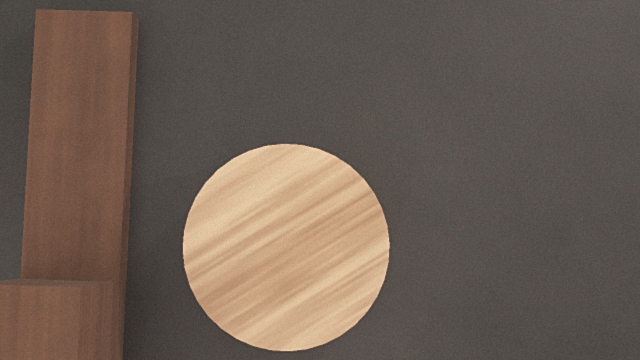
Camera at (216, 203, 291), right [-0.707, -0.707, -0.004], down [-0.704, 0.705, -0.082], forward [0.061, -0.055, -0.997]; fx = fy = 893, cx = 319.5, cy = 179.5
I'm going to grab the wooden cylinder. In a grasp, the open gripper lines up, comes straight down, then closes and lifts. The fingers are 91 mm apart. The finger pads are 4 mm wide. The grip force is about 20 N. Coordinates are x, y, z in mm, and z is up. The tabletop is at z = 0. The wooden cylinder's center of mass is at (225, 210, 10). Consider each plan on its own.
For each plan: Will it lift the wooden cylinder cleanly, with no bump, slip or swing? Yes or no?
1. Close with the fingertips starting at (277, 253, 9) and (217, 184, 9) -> No
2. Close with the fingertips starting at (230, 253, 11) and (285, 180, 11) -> No
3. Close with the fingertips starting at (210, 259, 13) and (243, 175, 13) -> Yes
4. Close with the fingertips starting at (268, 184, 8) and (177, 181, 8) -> No
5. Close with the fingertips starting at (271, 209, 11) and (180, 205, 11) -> Yes
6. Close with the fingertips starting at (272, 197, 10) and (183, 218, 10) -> Yes
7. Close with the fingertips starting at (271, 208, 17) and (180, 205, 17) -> Yes
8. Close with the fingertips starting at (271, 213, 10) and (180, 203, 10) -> Yes
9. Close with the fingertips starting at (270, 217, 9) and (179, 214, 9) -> Yes
